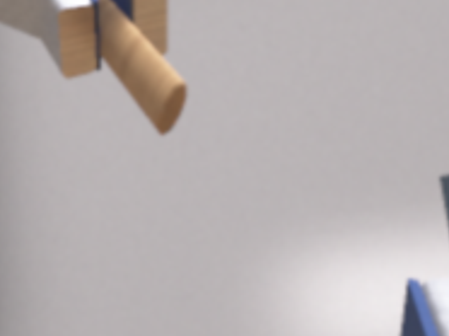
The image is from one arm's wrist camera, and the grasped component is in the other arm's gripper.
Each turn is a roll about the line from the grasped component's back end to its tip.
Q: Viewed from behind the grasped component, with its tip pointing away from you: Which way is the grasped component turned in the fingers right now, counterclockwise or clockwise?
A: counterclockwise
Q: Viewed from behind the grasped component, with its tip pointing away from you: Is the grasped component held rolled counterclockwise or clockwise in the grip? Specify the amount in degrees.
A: 30° counterclockwise
